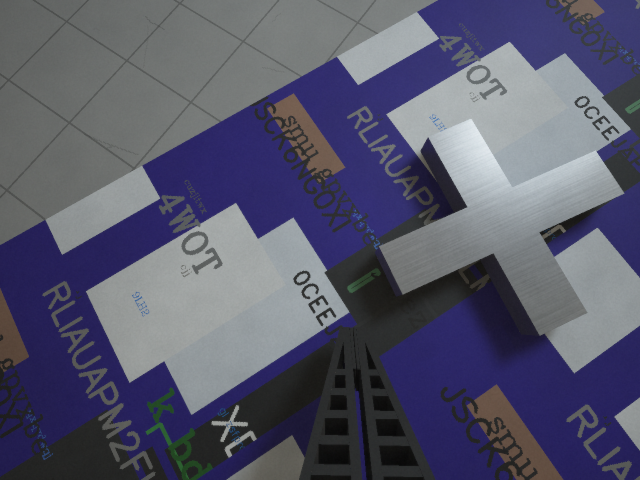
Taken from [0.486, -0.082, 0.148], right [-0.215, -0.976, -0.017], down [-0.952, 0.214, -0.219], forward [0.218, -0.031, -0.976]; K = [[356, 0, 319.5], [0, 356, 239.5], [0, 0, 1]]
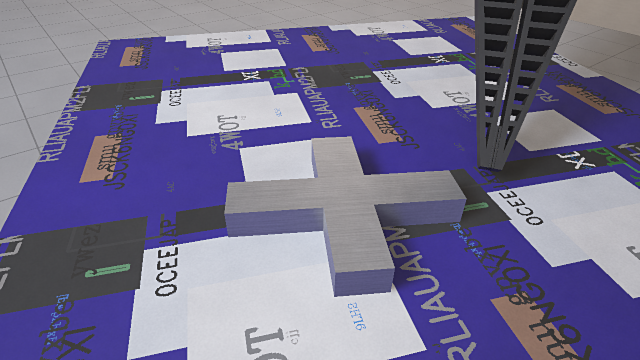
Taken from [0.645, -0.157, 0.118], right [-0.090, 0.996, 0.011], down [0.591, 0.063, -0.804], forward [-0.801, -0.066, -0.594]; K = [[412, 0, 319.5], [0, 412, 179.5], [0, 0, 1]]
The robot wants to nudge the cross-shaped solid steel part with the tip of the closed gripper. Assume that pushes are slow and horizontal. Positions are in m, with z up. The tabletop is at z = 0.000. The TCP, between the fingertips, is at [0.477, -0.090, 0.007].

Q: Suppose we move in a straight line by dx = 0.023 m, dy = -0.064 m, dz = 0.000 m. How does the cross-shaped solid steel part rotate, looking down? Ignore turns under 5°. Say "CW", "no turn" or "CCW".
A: no turn

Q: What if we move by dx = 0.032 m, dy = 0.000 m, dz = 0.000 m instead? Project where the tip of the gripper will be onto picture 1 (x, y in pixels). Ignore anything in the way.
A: [333, 256]

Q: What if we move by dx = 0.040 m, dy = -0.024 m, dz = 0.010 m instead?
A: [391, 217]
